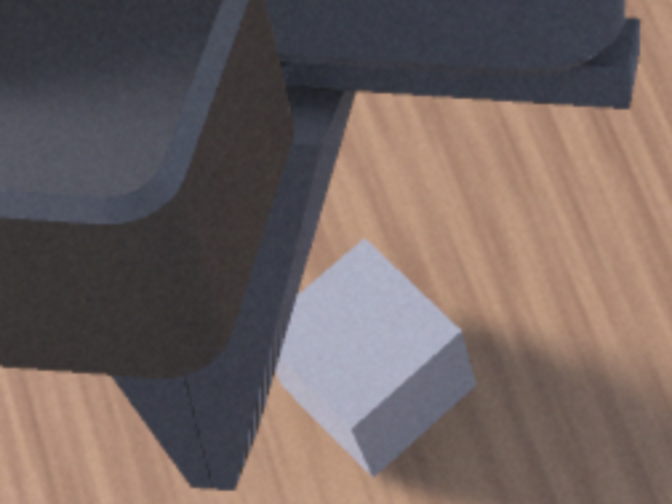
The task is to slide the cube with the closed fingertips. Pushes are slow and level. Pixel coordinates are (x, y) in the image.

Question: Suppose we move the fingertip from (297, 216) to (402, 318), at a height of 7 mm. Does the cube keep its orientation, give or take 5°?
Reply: No.
